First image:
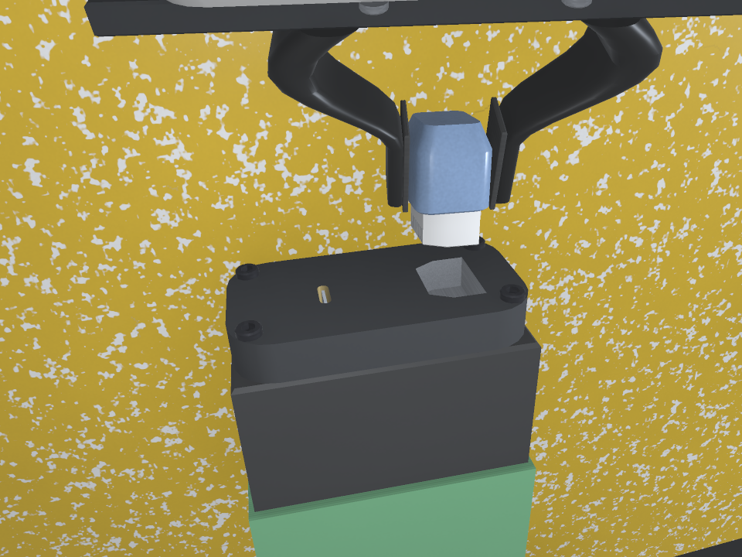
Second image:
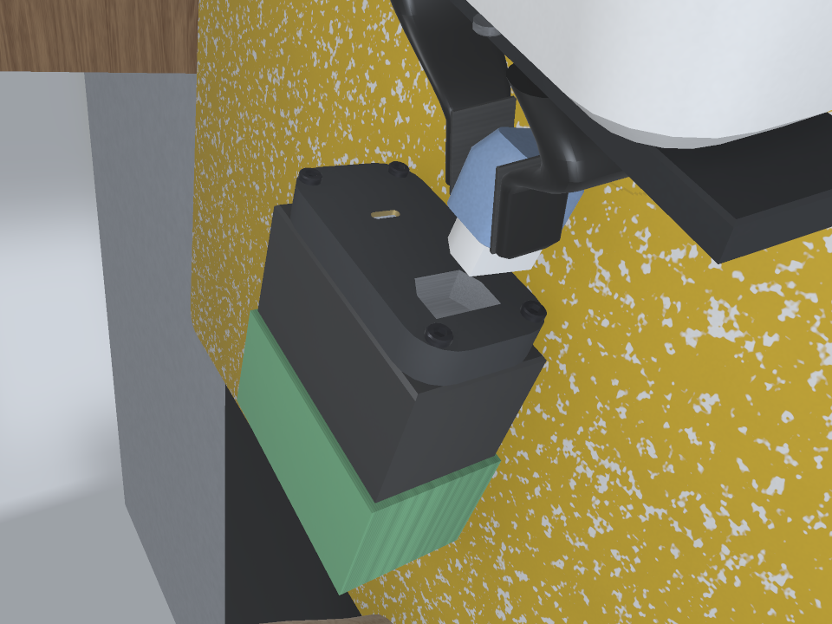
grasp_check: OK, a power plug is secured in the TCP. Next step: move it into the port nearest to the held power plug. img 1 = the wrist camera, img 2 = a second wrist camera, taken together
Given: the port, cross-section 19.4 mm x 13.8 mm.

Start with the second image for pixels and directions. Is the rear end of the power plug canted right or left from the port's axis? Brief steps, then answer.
Tip at [484, 255]
20 mm back along its center line: [521, 182]
If it were straight, that would be at [514, 181]
The difference has a component of 7.0 px right
At about 4.68 px/mm, that's 7.0 / 4.68 = 1.5 mm
Its rear end leans asin(1.5 / 20) = 4° that way, so its tip points left
Answer: right
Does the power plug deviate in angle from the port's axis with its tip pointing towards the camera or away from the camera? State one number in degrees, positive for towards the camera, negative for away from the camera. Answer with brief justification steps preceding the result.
If it were straight, the power plug would be seen about 58° from end-on
It's seen about 60° from end-on
Its rear end leans 60 - 58 = 2° away from the camera, so its tip points towards the camera
Answer: 2
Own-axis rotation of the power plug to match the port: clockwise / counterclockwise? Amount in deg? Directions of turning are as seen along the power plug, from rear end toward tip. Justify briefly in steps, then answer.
Across its tip, its midline runs from [469, 237] to [500, 273]
Matched to the port, that would run from [468, 237] to [501, 273]
So it's rolled about 1° clockwise
Answer: counterclockwise, 1°
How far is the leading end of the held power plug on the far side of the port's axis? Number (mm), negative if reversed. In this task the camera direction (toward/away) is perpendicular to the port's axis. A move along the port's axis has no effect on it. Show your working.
The second image: tip at [484, 255], port at [453, 292]
The first image: tip at [441, 233], port at [447, 277]
Let g be the gap along the axis, d the offset away from the second image's camera, and s the offset to the right in the second image
s ≈ 3.6 mm
In the second image it looks 10.6 mm out along the axis: 0.81 g + 0.59 d - 0.01 s = 10.6
In the first image it looks -1.8 mm across the axis (right is positive): -0.85 d + 0.52 s = -1.8
Solving: g = 10.0 mm, d = 4.3 mm
Answer: 4.3
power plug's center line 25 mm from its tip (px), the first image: [444, 135]
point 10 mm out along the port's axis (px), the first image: [448, 242]
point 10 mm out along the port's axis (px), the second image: [466, 258]
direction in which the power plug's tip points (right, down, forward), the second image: [-0.34, 0.72, 0.60]
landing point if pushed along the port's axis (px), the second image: [471, 287]
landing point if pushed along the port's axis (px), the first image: [441, 267]
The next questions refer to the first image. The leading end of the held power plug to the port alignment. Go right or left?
right
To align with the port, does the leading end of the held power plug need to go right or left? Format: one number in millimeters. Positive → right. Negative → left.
1.8
